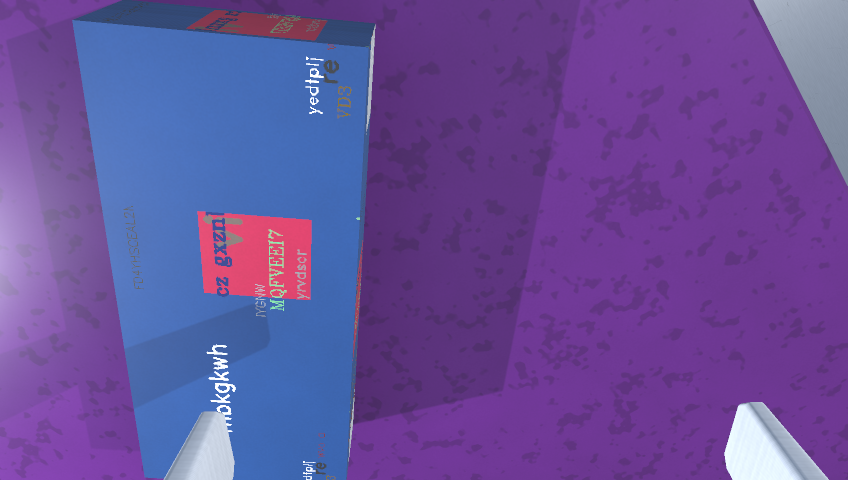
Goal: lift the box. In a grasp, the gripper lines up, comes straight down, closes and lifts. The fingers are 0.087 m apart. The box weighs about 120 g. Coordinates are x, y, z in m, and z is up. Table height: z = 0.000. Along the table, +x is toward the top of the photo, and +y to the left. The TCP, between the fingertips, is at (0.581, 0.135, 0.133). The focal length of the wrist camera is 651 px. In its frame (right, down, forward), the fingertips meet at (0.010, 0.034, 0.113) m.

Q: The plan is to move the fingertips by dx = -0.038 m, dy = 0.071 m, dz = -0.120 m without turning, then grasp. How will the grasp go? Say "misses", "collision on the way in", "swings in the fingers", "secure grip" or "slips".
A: secure grip
